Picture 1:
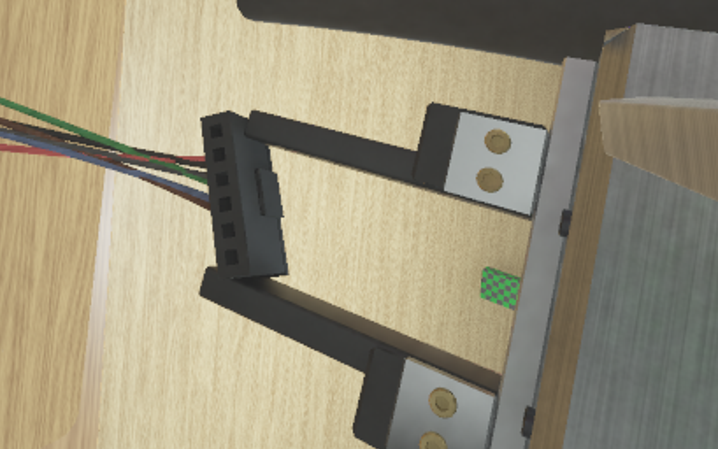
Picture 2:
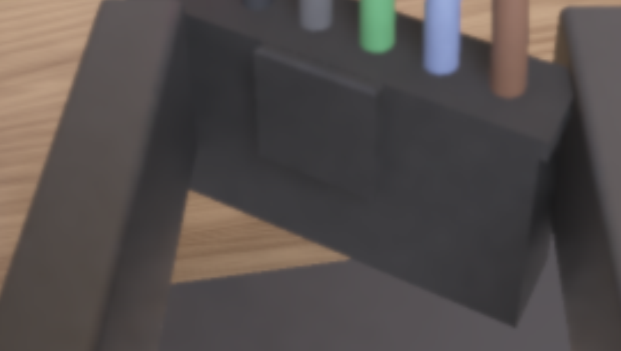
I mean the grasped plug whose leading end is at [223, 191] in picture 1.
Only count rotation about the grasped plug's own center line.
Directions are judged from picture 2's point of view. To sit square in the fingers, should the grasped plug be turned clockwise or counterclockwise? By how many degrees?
26° counterclockwise
